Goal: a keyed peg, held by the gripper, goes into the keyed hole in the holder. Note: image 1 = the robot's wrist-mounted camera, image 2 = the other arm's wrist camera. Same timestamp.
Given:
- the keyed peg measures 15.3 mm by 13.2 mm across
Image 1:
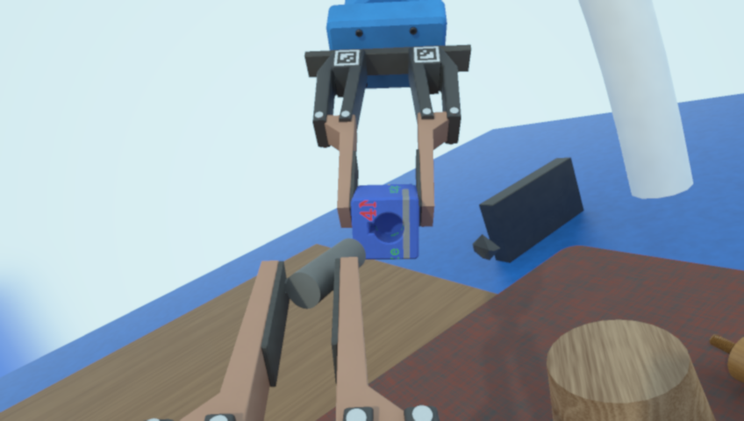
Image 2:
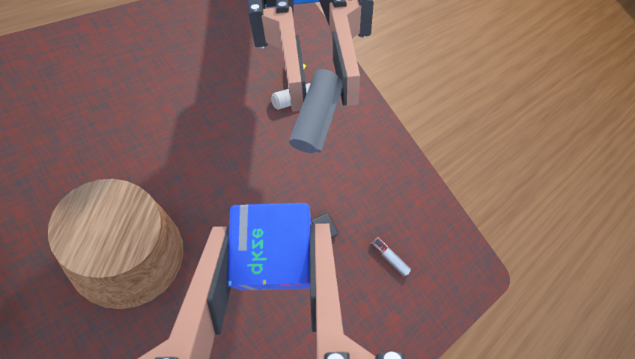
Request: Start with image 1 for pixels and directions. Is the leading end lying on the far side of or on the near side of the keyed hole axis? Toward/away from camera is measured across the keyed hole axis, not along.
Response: far side
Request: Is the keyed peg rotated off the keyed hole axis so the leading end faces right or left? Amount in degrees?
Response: 19° right
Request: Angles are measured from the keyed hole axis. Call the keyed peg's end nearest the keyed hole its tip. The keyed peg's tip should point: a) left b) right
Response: a
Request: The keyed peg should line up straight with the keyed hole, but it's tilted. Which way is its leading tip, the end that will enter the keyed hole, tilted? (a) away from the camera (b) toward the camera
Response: b
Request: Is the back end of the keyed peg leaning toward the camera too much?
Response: No
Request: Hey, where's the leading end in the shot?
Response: (351, 253)
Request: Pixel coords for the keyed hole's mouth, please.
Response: (388, 228)
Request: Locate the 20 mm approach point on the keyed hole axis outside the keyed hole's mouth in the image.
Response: (387, 242)
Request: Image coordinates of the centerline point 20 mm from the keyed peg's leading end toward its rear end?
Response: (328, 271)
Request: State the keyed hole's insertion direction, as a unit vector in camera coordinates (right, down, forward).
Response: [0.06, -0.26, 0.96]
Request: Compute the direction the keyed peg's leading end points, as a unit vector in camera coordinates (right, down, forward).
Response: [0.39, -0.25, 0.89]
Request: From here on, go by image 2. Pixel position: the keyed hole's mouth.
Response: (269, 212)
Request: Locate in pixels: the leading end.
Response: (302, 146)
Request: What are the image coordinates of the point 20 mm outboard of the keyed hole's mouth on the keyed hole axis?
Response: (270, 169)
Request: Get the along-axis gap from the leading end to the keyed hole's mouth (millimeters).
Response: 31.1
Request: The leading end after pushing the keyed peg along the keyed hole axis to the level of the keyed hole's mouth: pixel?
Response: (303, 212)
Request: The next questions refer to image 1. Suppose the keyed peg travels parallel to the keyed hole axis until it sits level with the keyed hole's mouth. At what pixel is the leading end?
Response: (357, 230)
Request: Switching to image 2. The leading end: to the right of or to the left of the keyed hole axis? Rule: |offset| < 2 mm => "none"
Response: right
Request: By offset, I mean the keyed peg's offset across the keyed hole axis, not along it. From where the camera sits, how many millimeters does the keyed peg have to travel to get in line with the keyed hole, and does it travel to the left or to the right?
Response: 14.7 mm, to the left
